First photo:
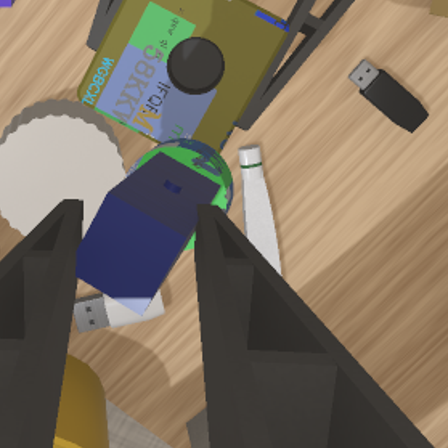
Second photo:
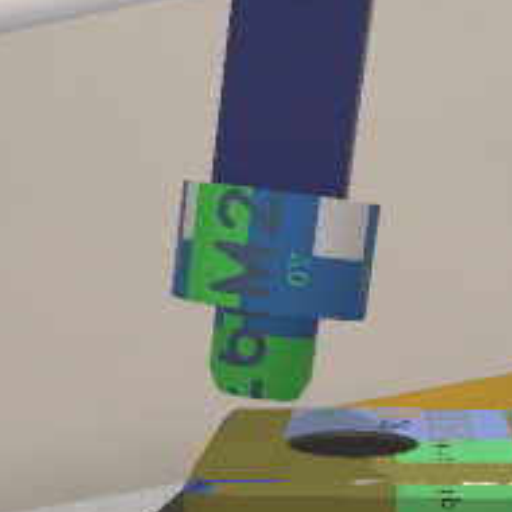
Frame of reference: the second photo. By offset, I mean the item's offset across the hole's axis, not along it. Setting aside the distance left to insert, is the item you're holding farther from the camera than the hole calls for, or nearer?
Farther
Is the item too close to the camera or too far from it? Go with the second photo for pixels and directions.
Too far
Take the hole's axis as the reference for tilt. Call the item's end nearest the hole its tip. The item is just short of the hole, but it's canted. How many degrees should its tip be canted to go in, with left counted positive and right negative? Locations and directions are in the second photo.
-7.4°
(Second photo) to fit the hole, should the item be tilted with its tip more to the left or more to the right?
right
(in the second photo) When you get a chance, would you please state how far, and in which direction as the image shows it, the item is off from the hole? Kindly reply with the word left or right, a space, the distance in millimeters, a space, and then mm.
left 9.9 mm
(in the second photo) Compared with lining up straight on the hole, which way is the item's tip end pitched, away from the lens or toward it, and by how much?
Toward the lens, 2.8°
